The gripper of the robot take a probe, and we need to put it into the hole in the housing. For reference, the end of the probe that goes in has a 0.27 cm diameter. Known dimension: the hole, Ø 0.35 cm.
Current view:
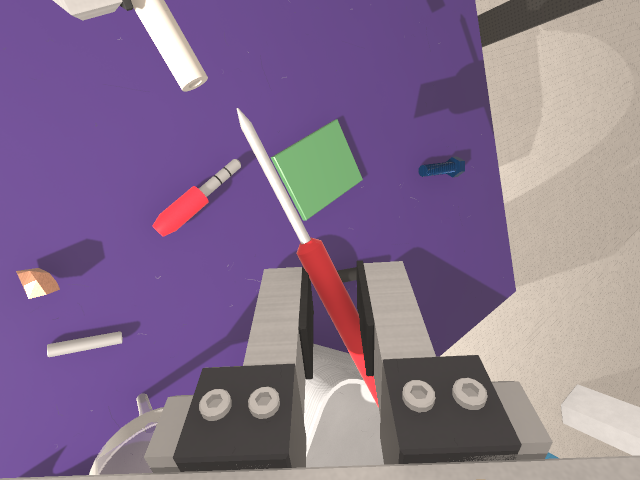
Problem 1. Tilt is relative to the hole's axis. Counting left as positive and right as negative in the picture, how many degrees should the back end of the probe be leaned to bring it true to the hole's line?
-2°

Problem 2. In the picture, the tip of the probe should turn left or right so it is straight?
left

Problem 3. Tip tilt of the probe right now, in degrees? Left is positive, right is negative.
-2°

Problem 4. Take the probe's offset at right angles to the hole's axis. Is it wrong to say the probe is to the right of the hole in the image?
No

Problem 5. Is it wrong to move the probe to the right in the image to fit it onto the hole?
Yes

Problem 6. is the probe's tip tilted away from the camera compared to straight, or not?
no

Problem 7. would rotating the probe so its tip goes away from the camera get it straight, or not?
yes

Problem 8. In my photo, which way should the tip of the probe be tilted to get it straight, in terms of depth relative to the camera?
Away from the camera

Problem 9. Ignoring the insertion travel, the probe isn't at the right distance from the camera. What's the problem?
It's too close to the camera.

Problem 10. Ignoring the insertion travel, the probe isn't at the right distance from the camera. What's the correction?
Move it farther from the camera.

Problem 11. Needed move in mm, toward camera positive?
-6.0 mm
